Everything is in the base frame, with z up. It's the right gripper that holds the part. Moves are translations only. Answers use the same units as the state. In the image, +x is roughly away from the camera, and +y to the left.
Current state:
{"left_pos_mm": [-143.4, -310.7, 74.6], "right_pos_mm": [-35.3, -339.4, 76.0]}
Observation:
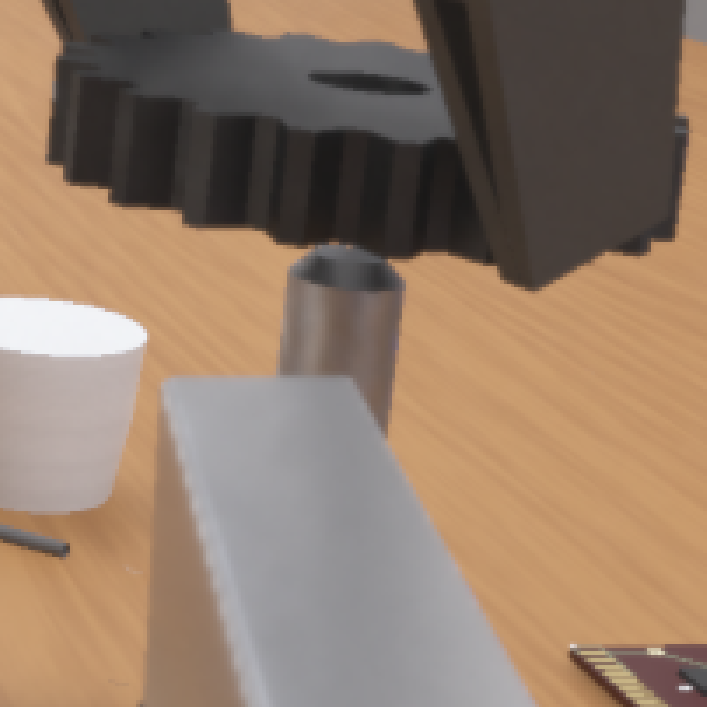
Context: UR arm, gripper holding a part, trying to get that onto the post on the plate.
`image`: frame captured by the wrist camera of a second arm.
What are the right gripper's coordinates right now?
[-35.3, -339.4, 76.0]
